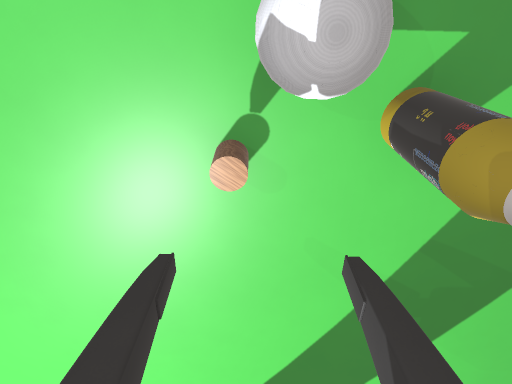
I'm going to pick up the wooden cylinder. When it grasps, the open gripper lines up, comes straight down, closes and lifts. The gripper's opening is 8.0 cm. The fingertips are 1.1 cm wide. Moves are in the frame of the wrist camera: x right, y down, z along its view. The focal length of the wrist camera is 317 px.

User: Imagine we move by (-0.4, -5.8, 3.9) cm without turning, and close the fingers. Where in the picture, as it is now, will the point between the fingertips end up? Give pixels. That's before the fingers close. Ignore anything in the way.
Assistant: (252, 150)

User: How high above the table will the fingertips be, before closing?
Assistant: 3.0 cm

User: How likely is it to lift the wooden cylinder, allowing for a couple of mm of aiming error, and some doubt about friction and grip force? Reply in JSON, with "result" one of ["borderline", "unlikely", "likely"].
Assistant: {"result": "unlikely"}
